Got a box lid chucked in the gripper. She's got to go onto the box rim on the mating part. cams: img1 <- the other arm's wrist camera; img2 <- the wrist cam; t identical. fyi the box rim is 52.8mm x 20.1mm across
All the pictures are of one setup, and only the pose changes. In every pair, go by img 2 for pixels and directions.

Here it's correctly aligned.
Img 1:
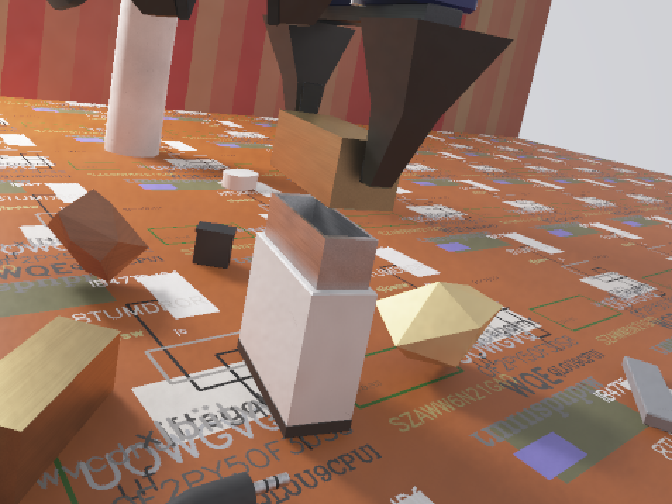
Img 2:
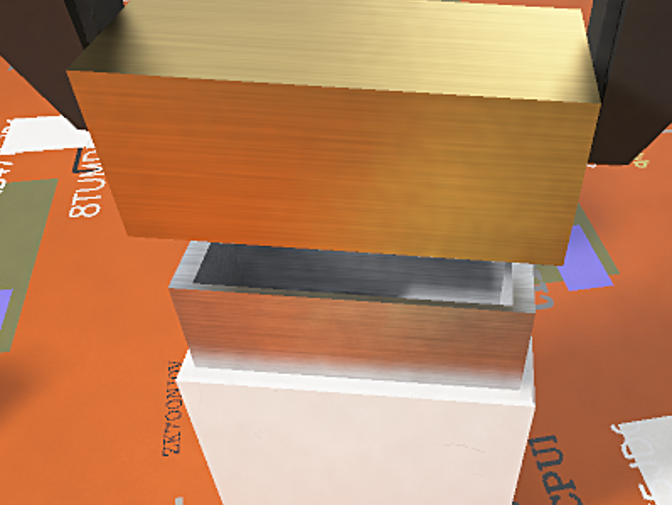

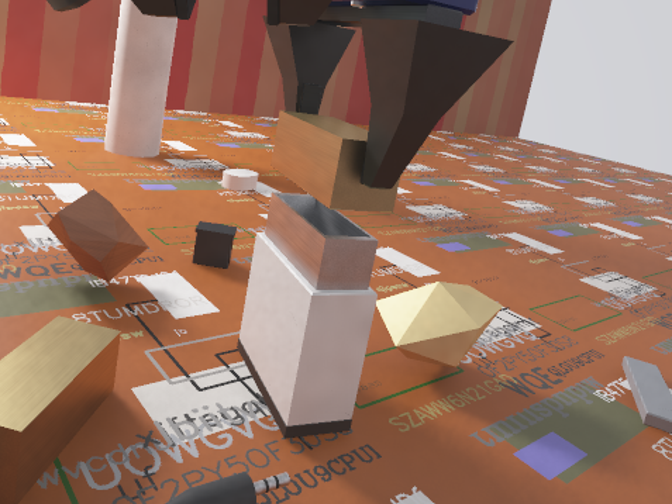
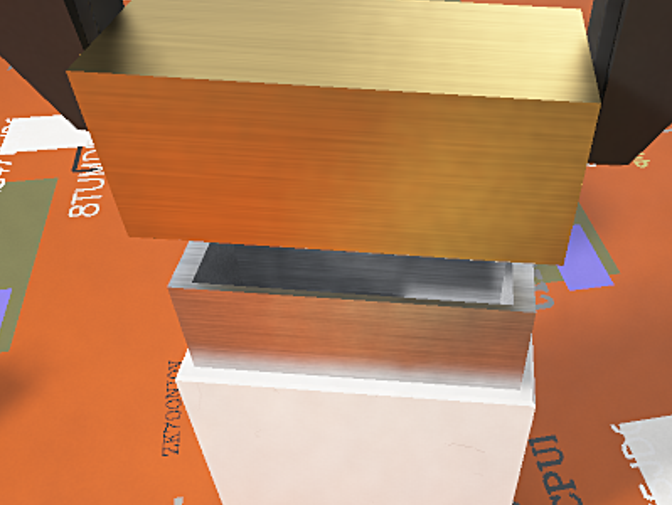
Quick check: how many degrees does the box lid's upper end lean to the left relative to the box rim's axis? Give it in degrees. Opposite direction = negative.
0

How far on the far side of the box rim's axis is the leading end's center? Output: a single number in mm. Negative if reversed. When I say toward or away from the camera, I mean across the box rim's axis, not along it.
0.2

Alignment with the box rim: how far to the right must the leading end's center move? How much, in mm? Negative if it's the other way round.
0.0

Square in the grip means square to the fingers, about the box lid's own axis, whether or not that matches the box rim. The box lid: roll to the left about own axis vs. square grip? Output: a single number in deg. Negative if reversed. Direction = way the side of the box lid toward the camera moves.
0
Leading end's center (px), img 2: (357, 197)
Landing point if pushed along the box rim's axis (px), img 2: (360, 252)

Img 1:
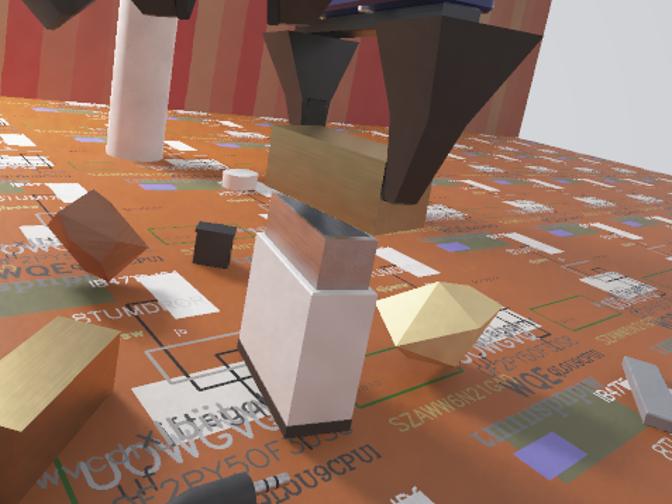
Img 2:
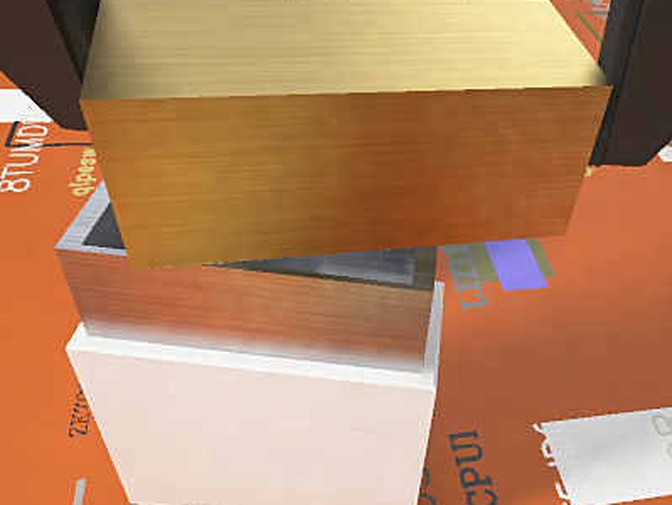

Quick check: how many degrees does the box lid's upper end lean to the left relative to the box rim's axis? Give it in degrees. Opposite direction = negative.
1

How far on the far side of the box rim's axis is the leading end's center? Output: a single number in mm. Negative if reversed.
-3.1

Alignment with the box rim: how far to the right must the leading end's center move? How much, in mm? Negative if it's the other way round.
-12.8

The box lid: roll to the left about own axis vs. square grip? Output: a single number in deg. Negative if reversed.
-17
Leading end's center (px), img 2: (350, 196)
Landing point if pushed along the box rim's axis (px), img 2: (349, 237)

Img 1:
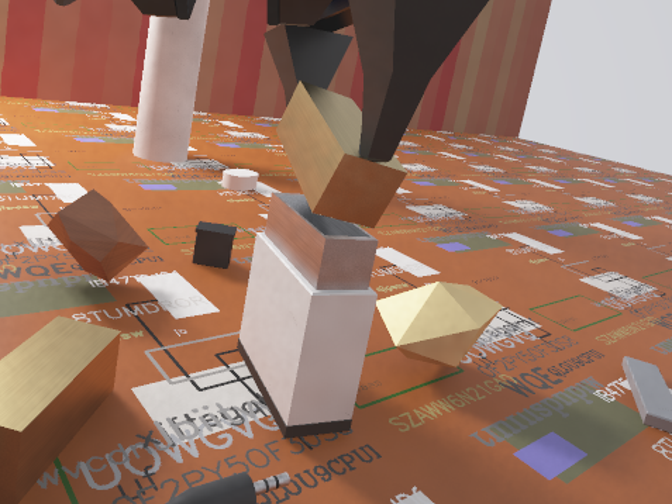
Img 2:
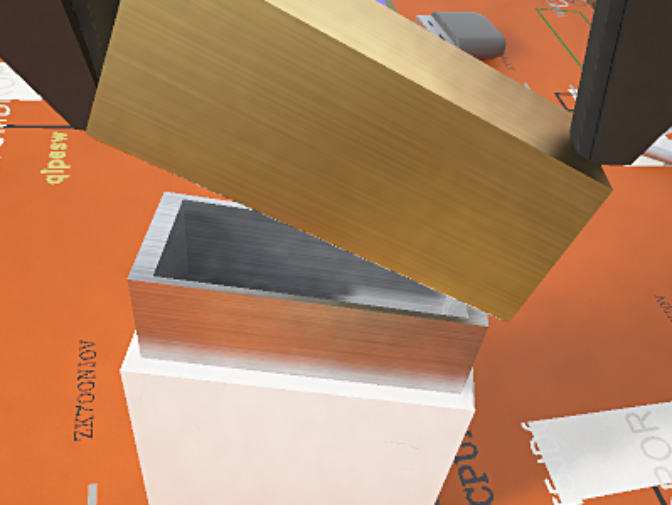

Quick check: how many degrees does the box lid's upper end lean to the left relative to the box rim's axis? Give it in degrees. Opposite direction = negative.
-18

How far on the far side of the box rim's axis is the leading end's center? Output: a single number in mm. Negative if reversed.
-2.8

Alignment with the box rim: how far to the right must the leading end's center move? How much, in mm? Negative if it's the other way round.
0.2

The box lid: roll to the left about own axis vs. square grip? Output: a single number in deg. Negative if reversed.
-5
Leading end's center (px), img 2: (327, 194)
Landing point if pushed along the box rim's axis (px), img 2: (319, 269)

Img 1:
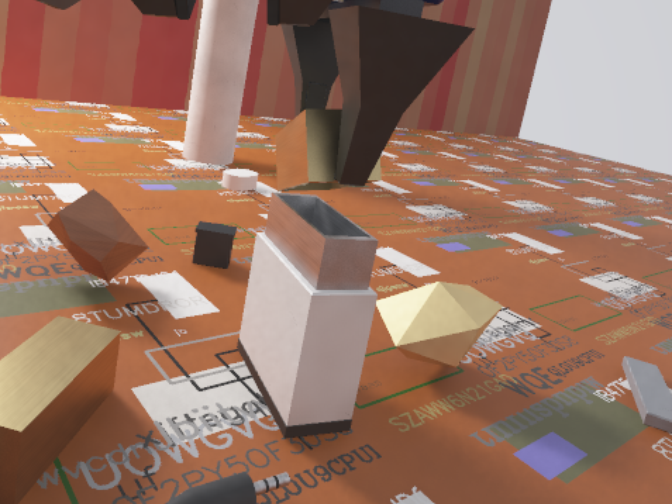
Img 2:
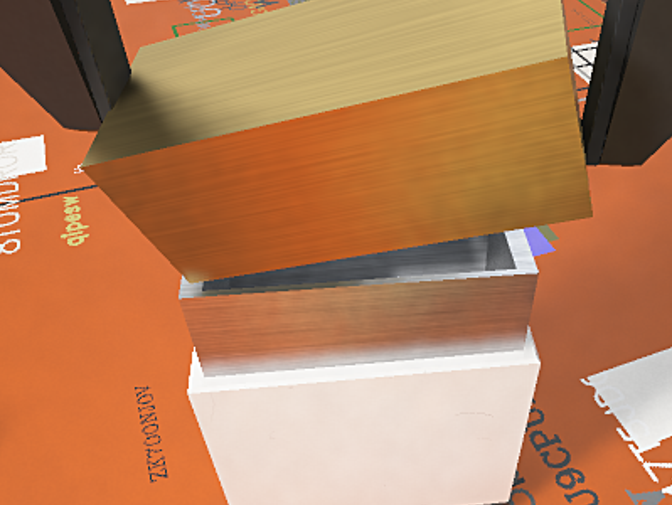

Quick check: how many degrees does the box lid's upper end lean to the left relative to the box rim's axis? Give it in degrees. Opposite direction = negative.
19

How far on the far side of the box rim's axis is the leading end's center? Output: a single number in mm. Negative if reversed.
-2.6

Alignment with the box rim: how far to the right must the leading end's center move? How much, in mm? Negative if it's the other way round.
-3.8

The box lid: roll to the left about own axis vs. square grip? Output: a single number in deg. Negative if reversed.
-1
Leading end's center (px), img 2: (383, 190)
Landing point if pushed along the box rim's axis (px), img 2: (385, 251)
